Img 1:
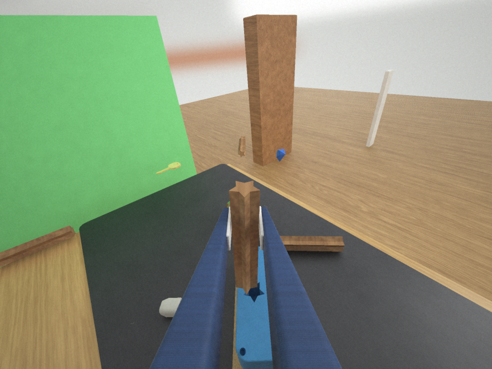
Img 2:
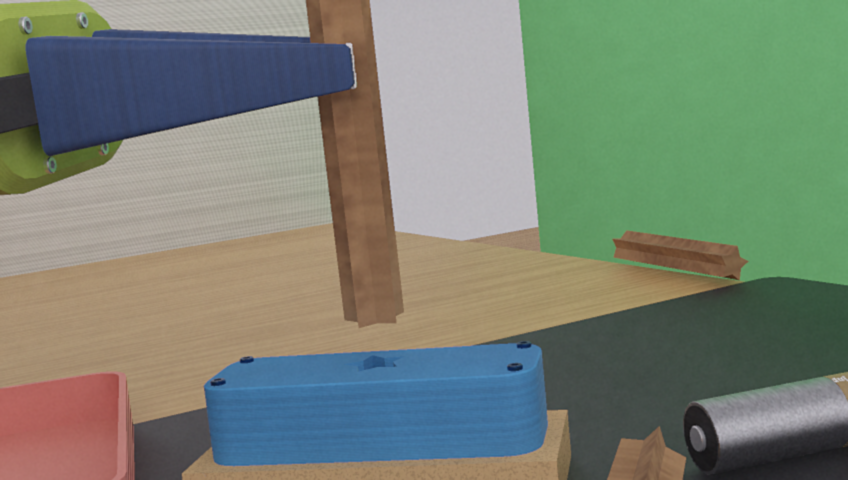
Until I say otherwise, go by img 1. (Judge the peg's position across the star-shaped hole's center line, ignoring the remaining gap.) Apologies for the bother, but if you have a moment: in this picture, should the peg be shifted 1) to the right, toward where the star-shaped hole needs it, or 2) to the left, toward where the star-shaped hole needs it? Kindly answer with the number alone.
1
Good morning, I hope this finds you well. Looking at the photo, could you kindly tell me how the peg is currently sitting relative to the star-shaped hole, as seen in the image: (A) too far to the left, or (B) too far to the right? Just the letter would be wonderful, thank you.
A
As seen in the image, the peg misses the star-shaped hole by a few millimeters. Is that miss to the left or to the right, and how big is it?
To the left, 6 mm
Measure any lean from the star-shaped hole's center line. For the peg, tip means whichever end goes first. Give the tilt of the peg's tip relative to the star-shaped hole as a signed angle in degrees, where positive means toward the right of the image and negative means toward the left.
-4°
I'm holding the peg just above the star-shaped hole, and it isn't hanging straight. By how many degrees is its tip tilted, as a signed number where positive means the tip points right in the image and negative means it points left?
-4°
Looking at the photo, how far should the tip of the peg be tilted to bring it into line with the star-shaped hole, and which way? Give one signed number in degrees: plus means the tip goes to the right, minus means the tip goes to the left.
4°
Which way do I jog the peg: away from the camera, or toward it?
toward
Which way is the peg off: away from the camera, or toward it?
away
